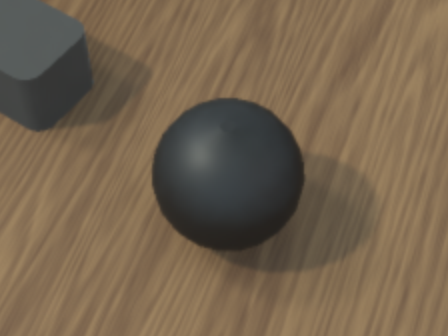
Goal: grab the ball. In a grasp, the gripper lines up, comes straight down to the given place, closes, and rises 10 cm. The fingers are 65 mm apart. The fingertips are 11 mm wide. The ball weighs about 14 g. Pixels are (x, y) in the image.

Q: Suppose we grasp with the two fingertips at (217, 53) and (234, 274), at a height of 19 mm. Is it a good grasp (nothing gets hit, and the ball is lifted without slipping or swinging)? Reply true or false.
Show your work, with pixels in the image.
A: Way in: clear.
The fingers overlap it by 16 mm from their tips.
Width at the pads: 35 mm
Once gripped, the pads press on it about 10° from head-on.
Weight: about 14 g
Center of mass: (228, 174), 0 mm horizontally from the middle of where it's gripped
The pads can hold that.
Answer: true
